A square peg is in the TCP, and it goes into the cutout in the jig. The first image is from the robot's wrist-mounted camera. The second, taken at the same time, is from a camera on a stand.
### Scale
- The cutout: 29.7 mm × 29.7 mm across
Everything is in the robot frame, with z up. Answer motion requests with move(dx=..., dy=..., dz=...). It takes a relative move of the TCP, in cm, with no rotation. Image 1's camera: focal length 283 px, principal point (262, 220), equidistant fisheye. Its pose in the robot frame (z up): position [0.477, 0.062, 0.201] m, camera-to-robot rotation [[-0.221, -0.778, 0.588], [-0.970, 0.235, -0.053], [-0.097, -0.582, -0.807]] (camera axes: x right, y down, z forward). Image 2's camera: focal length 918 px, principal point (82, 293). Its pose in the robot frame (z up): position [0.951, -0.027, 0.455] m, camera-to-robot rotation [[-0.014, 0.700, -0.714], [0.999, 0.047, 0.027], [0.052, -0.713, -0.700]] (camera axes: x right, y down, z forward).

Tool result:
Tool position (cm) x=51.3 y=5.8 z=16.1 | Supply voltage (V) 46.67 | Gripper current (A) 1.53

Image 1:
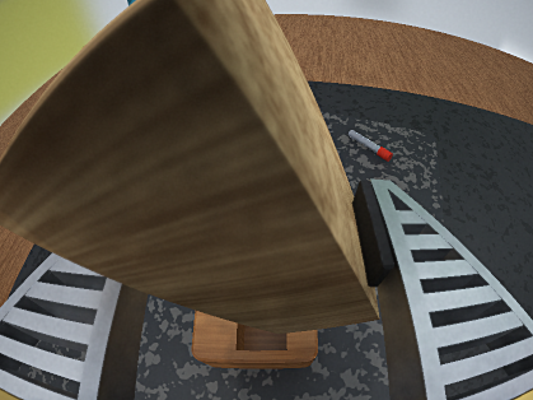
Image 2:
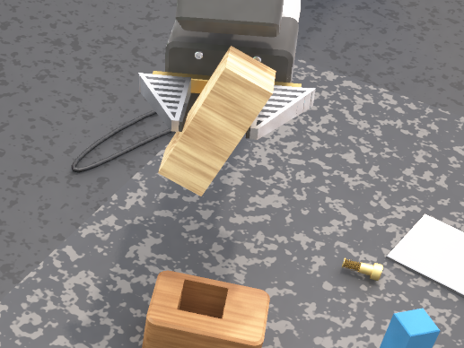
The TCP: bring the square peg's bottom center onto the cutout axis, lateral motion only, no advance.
move(dx=1.5, dy=2.4, dz=0.0)

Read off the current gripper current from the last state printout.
1.53 A
